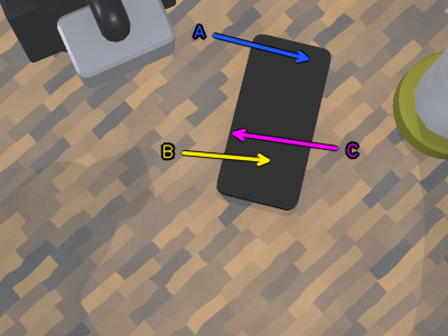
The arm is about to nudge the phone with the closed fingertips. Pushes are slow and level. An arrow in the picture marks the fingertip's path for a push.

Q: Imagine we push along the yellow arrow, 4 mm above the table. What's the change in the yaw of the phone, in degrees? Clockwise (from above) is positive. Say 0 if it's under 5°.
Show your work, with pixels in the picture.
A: The push goes from [183, 152] to [267, 160].
In the picture, it goes mostly right.
The center of mass is at [274, 120].
The push's line passes below the center of mass.
Pushing right, below the center of mass, turns it counterclockwise.
Answer: -26
